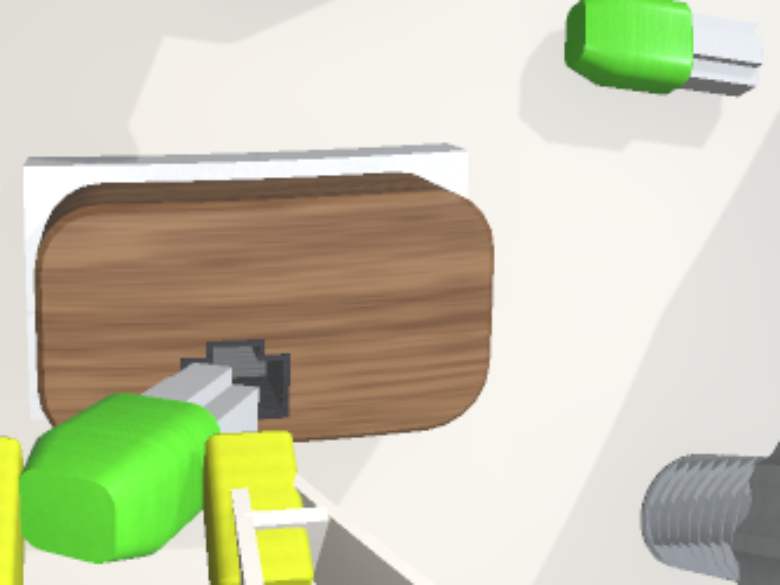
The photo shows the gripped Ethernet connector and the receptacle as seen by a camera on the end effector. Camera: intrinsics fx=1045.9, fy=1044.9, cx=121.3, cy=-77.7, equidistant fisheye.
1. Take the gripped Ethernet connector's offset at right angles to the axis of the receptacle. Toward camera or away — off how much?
2 mm toward the camera.

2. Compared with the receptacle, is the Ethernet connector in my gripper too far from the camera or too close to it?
It's too close to the camera.

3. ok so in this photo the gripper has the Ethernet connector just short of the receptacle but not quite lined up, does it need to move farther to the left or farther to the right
farther to the right

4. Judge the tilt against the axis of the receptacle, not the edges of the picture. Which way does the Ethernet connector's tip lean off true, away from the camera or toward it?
Away

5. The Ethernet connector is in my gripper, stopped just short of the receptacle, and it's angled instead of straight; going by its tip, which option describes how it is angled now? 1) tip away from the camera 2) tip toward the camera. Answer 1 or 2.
1

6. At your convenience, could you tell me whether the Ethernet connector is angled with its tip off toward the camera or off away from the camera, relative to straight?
Away

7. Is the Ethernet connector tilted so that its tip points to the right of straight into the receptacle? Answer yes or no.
yes

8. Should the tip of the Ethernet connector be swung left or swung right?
It should be swung left.
